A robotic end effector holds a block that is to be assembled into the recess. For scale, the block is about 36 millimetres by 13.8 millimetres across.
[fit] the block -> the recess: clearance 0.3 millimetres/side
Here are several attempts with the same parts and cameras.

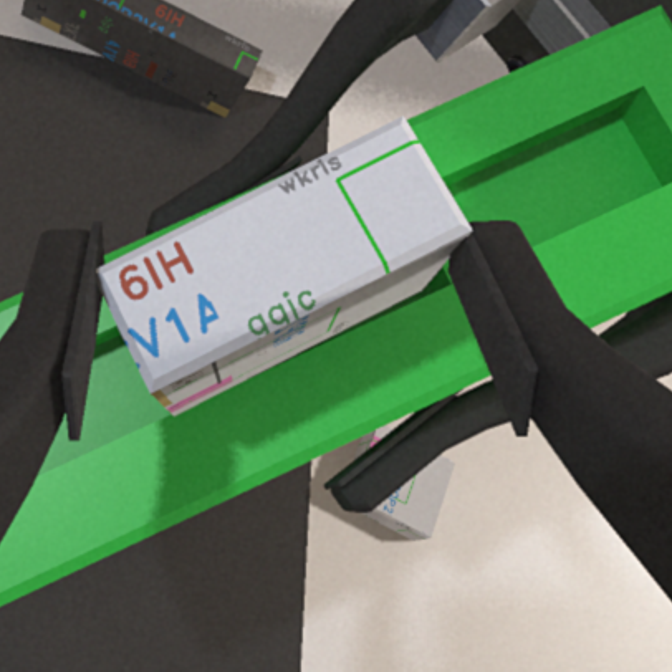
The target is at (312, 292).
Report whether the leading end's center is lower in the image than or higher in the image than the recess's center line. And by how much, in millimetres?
3.6 mm lower
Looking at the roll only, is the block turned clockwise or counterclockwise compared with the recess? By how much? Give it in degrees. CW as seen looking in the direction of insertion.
2.0° counterclockwise

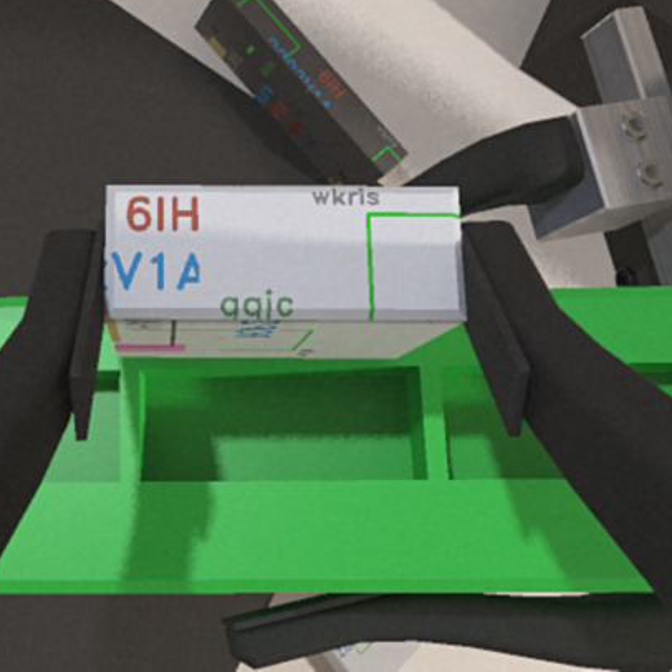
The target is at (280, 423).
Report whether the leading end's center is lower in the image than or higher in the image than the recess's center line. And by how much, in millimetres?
15.1 mm higher
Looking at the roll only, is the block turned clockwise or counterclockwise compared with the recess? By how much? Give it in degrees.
0.7° clockwise

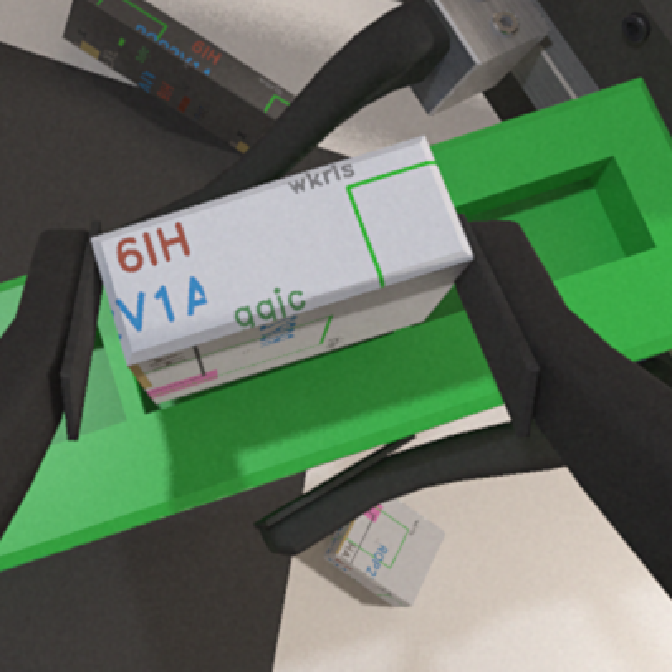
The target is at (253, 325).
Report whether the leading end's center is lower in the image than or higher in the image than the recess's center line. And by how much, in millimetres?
0.3 mm lower
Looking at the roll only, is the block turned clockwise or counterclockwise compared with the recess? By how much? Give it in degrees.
1.1° clockwise

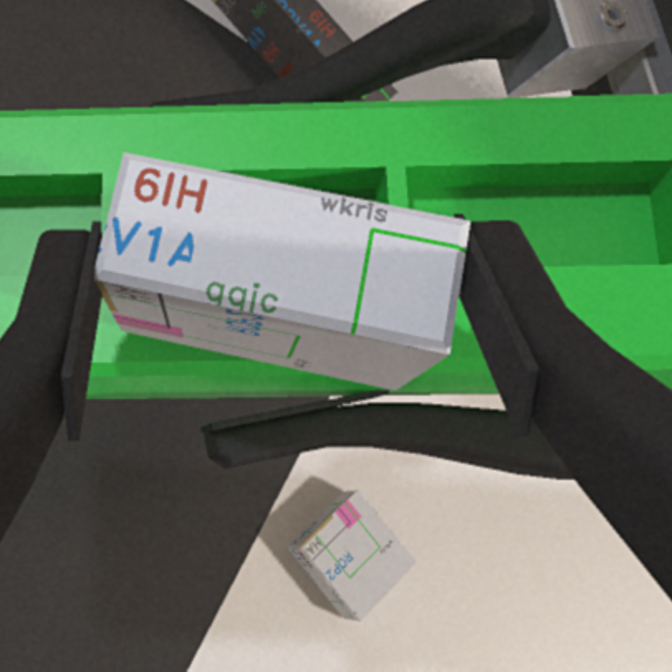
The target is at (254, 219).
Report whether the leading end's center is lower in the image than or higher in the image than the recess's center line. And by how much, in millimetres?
12.8 mm lower
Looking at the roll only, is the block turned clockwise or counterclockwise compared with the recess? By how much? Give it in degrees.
13.1° clockwise

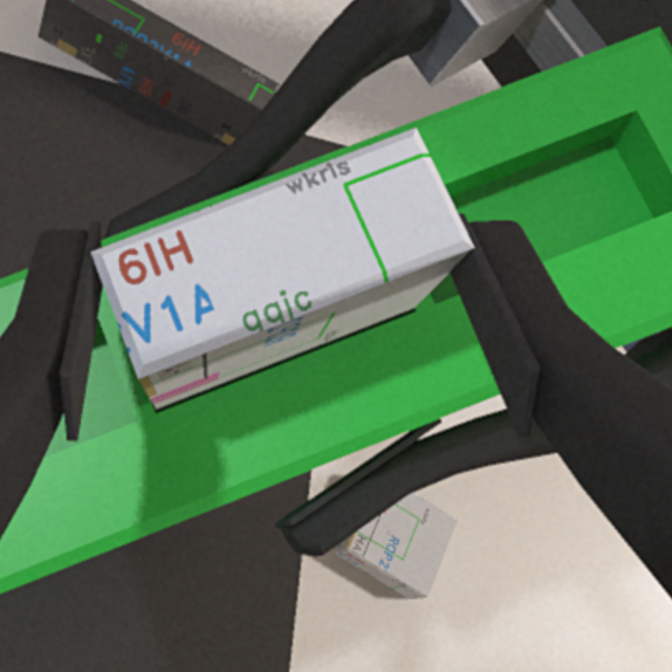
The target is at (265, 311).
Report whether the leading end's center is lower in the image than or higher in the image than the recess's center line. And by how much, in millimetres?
0.1 mm higher
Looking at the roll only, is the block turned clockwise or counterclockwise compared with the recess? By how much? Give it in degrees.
0.0°
